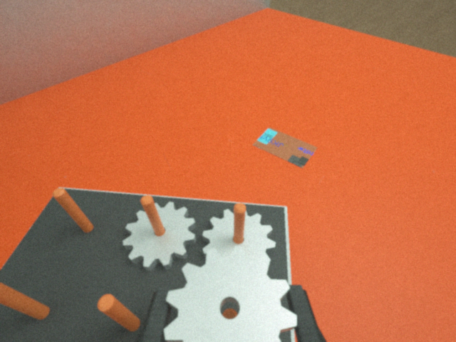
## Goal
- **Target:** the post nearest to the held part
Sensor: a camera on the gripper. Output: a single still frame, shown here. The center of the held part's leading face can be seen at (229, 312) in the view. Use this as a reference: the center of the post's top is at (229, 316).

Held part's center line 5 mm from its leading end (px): (229, 309)
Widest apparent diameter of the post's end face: 12 px
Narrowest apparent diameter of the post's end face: 10 px
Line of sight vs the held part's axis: 13°
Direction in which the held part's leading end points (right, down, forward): [0.01, 0.68, 0.73]
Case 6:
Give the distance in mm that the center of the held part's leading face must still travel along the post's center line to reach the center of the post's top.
Can't tell exactly from nearly end-on: about 0 to 14 mm. A side view would settle it.
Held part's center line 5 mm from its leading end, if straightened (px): (229, 309)
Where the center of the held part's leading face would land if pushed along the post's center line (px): (229, 316)
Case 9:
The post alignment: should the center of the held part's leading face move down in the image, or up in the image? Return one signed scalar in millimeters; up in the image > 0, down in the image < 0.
0
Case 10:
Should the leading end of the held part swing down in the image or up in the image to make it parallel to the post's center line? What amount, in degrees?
0°
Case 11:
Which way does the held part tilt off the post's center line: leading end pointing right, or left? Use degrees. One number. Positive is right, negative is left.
0
